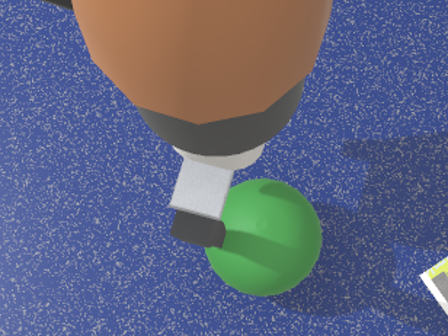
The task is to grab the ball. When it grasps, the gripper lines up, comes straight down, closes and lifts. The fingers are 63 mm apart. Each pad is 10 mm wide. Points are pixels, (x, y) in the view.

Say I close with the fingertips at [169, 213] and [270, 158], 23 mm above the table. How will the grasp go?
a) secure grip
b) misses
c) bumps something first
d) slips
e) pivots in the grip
b
